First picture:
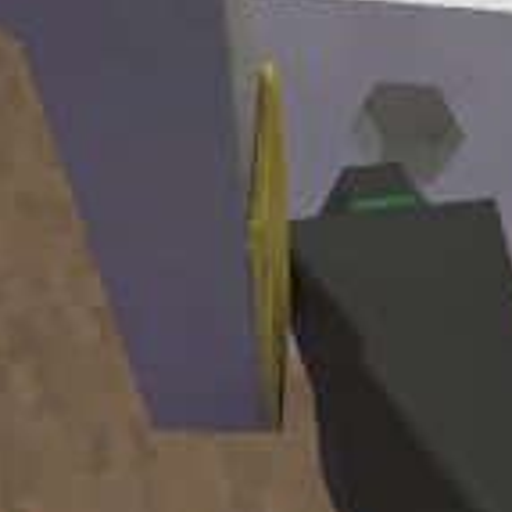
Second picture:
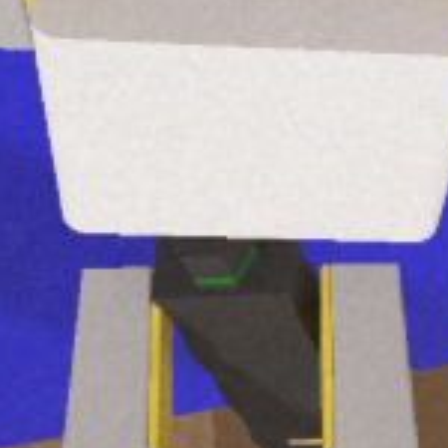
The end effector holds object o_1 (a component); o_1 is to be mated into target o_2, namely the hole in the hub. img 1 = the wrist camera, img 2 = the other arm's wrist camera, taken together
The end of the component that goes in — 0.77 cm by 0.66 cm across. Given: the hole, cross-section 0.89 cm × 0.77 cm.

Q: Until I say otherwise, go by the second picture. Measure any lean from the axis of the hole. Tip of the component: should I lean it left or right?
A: Right.
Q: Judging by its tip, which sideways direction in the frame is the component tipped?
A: Left
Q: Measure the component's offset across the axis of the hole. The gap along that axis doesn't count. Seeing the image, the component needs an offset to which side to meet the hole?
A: The right
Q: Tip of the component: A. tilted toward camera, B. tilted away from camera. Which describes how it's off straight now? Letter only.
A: A
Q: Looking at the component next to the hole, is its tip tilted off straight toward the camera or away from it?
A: Its tip is tilted off toward the camera.
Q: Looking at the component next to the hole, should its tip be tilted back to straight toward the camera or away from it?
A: Its tip should be tilted back away from the camera.
